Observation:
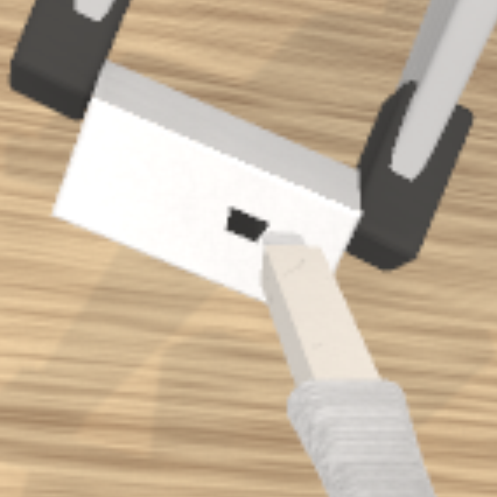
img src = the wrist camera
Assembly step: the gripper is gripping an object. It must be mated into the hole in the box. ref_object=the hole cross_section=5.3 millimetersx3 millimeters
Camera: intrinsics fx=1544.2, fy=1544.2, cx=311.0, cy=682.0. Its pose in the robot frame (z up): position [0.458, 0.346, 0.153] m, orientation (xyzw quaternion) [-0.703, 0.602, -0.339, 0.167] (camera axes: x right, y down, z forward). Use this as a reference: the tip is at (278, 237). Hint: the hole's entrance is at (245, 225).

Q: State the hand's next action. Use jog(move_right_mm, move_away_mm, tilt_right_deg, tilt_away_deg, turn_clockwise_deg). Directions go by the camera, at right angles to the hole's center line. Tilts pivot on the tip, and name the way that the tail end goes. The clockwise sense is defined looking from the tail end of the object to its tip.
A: jog(-4.1, 0.6, -11, -4, 17)

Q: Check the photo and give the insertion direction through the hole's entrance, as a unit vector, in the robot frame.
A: [0.98, 0.00, -0.18]

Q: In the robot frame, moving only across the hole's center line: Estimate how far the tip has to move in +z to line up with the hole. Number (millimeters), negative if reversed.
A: -1.5

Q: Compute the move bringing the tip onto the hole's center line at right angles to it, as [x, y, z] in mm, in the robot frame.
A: [-0.3, 3.9, -1.5]

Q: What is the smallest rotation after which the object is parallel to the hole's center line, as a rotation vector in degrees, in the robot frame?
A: [-2, 2, -12]
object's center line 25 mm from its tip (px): (320, 341)
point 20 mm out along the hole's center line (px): (240, 291)
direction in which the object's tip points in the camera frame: [-0.19, -0.66, 0.73]
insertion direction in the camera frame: [-0.01, -0.61, 0.80]
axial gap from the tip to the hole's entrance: 4.6 mm
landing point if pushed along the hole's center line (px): (279, 222)
